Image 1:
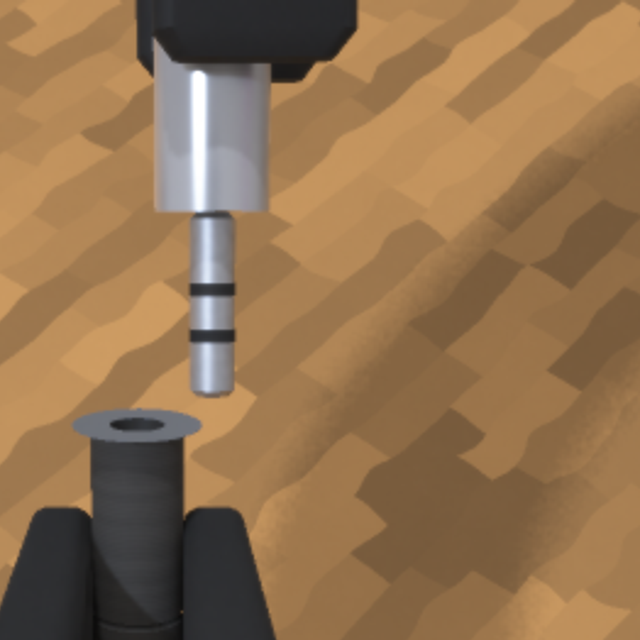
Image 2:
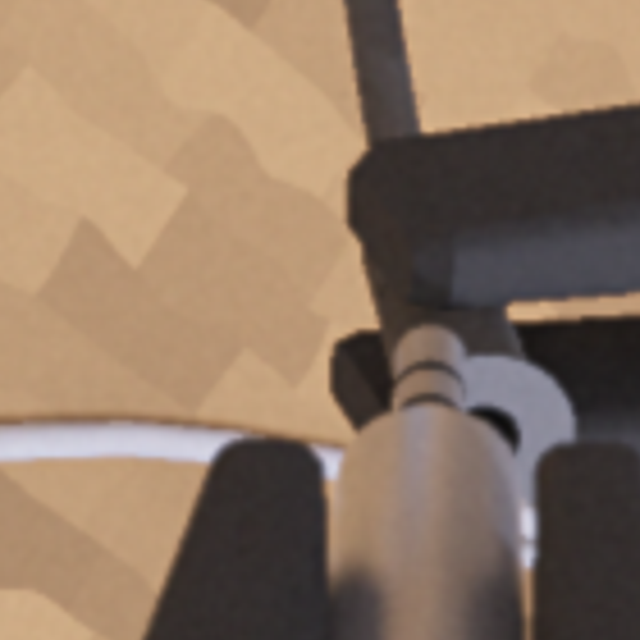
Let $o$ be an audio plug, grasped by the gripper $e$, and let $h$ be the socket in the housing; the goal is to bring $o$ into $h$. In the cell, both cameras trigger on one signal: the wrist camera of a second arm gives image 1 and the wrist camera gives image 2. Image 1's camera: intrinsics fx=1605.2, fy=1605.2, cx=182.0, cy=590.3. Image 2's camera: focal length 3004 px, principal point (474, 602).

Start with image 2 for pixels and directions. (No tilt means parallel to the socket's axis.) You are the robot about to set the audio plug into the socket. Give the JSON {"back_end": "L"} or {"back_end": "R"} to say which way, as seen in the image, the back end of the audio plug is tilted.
{"back_end": "L"}
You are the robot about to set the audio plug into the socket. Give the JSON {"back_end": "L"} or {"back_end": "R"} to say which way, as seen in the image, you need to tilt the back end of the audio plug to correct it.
{"back_end": "R"}
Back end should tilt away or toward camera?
away
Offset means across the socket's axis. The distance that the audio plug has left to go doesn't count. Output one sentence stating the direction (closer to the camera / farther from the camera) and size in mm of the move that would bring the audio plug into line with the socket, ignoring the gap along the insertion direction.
Move it 6.6 mm farther from the camera.
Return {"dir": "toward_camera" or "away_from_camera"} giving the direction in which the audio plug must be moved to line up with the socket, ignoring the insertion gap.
{"dir": "away_from_camera"}
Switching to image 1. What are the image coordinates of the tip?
(212, 396)
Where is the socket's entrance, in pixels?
(137, 425)
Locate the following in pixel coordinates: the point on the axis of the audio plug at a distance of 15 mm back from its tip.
(212, 198)
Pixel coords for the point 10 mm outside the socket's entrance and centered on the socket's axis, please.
(136, 293)
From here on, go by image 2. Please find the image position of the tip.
(430, 352)
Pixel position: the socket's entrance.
(481, 440)
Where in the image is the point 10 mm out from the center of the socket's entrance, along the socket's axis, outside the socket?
(511, 536)
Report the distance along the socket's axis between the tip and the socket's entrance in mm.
1.4 mm
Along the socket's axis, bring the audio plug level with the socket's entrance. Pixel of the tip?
(426, 339)
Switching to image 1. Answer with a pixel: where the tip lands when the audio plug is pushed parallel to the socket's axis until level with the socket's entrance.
(212, 414)
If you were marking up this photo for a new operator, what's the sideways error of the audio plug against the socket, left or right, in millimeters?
Right, 5.8 mm
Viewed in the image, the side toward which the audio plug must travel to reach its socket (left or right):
Left
